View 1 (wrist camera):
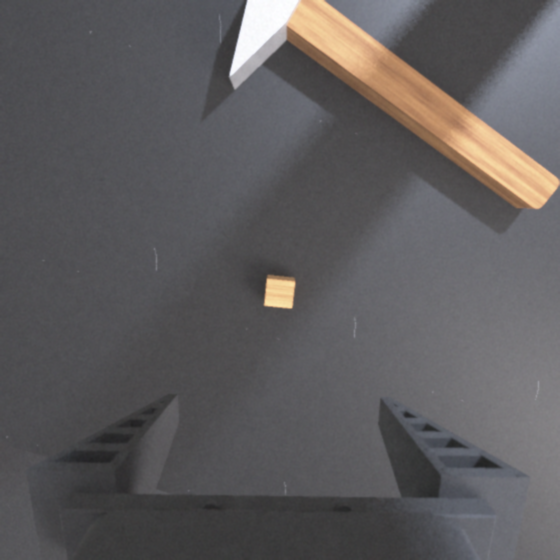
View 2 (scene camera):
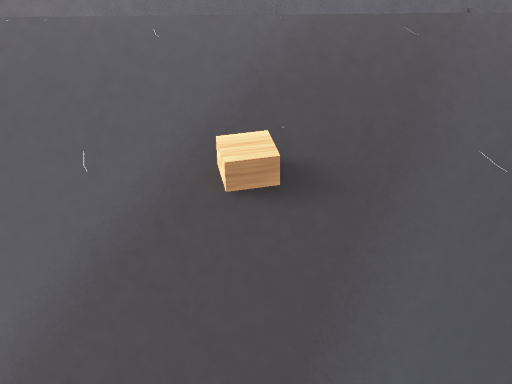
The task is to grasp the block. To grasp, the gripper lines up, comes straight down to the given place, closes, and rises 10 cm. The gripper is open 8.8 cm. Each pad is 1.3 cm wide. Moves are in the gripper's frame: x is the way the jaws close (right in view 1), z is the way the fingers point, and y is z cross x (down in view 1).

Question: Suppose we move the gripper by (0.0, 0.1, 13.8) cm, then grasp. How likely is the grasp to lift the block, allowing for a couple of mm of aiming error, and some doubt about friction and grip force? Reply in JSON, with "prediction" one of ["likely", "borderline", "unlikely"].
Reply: {"prediction": "borderline"}
